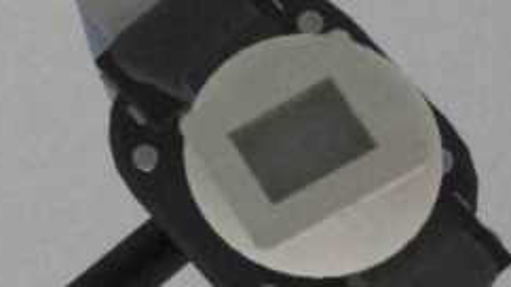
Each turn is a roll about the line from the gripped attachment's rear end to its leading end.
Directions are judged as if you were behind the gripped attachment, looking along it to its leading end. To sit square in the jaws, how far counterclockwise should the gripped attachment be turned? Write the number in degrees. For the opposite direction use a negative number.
-9
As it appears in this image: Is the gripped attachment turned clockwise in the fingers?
Yes
